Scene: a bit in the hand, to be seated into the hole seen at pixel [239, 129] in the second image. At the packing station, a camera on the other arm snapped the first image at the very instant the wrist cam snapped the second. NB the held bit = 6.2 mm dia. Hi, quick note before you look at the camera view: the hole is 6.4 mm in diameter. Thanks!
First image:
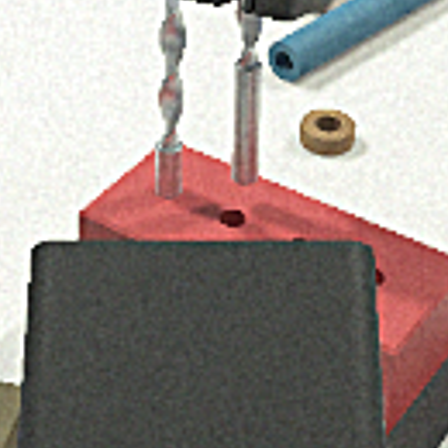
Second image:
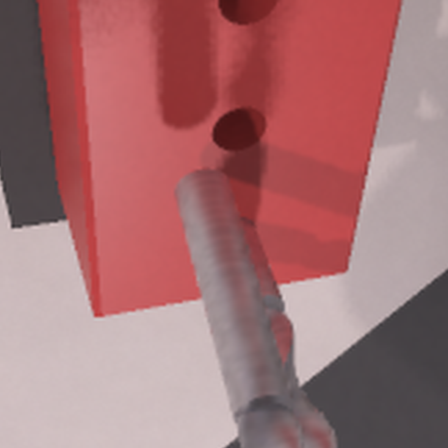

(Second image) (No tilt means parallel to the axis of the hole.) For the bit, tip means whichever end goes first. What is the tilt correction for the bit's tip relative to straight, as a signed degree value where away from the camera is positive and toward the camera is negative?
+2°
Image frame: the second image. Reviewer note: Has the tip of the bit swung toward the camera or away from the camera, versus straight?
The tip has swung 2° toward the camera.
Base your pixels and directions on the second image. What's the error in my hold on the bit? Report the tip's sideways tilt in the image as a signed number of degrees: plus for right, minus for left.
4°
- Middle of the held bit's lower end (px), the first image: (245, 180)
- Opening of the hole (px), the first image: (232, 218)
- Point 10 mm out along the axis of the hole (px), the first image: (234, 182)
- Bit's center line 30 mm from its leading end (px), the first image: (248, 60)
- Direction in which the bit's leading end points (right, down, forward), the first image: [-0.01, 0.84, 0.55]
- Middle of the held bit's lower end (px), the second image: (201, 184)
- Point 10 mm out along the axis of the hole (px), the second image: (264, 193)
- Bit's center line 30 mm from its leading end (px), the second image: (266, 420)
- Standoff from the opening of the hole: 6.4 mm
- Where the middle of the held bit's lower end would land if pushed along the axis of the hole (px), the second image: (186, 143)
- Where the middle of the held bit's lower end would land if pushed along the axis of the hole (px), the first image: (243, 202)
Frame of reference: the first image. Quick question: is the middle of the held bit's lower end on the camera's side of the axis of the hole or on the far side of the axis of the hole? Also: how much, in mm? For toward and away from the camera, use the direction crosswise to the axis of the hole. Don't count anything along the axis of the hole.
Far side, 5.8 mm
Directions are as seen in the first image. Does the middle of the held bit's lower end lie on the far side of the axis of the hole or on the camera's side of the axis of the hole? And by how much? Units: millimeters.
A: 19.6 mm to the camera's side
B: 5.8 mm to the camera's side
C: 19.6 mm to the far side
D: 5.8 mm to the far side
D
